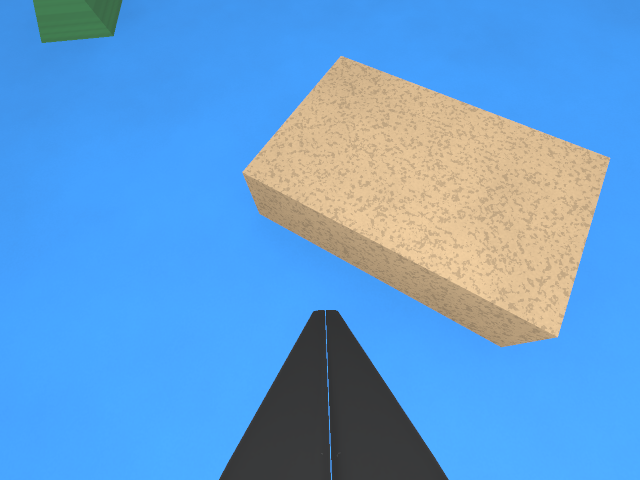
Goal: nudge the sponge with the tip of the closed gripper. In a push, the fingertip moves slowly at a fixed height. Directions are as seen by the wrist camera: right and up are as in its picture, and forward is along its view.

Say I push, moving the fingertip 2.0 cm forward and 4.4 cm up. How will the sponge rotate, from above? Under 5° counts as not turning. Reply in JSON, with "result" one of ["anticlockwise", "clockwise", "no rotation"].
{"result": "clockwise"}

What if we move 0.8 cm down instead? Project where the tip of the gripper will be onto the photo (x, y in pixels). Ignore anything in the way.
[325, 339]

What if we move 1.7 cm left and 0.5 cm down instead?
[270, 331]

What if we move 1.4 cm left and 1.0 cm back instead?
[276, 324]

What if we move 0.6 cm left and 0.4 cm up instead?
[307, 301]

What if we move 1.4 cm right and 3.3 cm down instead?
[371, 423]

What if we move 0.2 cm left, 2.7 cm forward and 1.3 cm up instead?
[318, 264]
